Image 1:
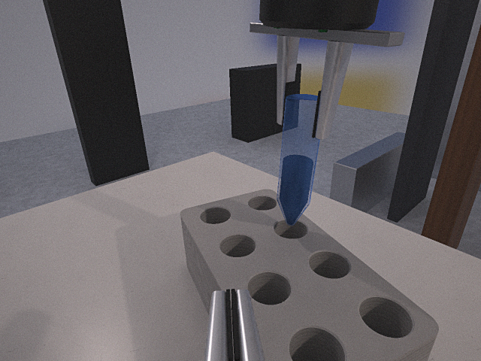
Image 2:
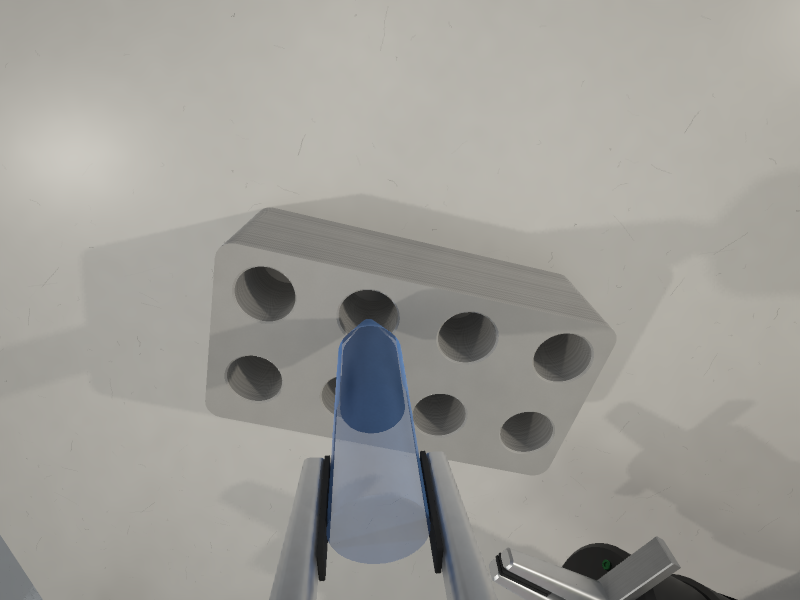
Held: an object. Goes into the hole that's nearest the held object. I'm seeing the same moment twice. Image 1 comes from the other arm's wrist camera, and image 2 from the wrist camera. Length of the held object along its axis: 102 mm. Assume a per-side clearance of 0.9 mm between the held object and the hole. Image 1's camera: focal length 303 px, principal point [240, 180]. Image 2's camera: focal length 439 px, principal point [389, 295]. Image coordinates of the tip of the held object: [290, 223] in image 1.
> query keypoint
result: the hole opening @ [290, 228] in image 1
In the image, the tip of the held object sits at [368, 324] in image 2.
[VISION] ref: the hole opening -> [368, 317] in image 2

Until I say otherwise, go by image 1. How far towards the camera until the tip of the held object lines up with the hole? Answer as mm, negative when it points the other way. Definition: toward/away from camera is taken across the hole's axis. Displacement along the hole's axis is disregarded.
-1.0
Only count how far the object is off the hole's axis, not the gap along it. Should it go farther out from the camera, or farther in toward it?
Farther out from the camera, 1.0 mm.
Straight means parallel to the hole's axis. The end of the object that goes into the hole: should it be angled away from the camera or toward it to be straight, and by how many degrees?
Toward the camera, 4°
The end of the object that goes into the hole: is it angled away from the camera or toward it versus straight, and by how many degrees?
Away from the camera, 4°
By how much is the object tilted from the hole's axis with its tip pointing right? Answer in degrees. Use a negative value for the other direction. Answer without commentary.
-3
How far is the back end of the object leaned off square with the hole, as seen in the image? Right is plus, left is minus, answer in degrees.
3°
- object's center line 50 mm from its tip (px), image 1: [297, 169]
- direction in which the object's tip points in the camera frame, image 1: [-0.02, 0.87, 0.50]
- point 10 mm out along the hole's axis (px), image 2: [366, 328]
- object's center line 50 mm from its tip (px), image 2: [372, 395]
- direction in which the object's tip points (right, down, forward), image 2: [-0.07, -0.44, 0.90]
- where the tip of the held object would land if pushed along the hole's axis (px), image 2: [369, 319]
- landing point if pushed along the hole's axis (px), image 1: [290, 228]
